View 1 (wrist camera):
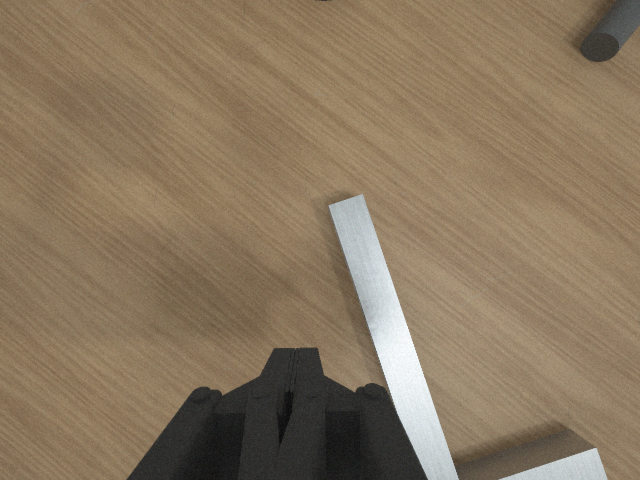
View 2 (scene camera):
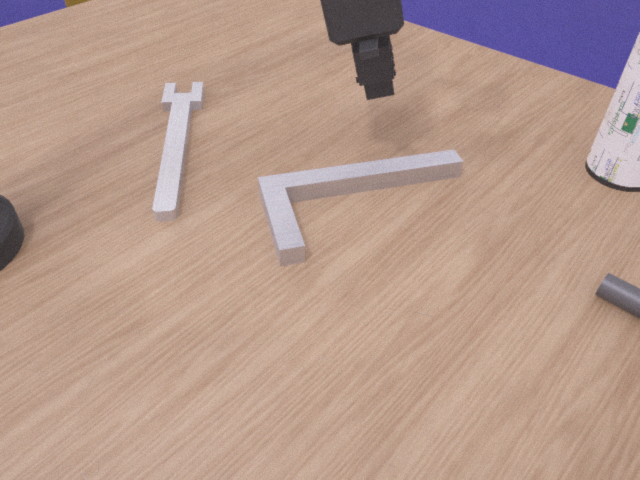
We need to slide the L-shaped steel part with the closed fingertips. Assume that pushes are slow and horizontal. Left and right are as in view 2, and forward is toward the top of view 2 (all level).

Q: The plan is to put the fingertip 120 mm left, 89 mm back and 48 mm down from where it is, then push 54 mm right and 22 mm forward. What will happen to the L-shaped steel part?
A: It slides along with almost no turn.
